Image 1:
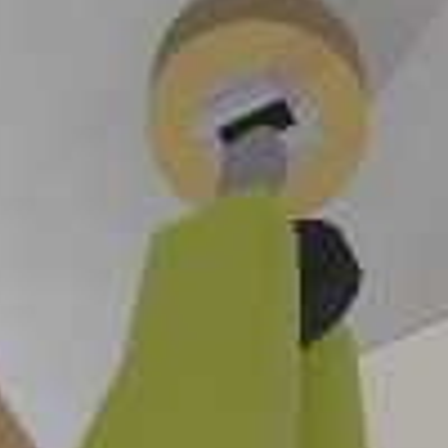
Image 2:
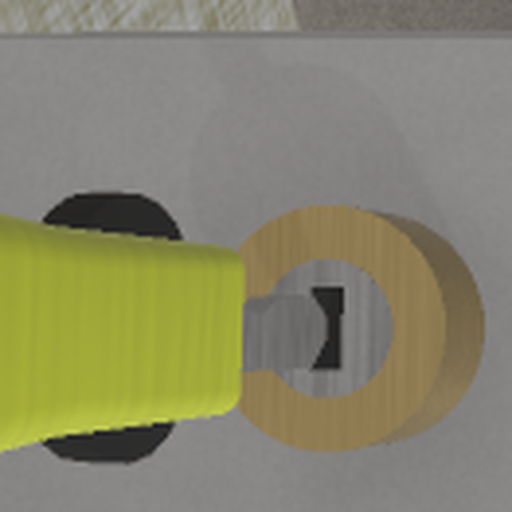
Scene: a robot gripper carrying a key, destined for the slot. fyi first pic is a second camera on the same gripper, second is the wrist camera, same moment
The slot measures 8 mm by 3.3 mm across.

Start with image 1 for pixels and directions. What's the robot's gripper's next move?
It's lined up and straight, so guide it straight in.
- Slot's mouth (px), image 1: (256, 126)
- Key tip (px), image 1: (257, 139)
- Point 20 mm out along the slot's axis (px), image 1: (254, 208)
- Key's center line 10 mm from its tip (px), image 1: (256, 179)
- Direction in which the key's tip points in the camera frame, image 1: [0.05, -0.45, 0.89]
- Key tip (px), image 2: (312, 328)
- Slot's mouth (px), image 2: (326, 328)
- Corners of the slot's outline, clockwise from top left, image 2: (310, 286), (343, 286), (341, 371), (308, 369)
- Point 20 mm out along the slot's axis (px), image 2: (231, 328)
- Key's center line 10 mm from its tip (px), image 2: (266, 328)
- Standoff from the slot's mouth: 0.34 cm
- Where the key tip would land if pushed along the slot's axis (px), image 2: (327, 328)
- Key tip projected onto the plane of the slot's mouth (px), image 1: (257, 126)
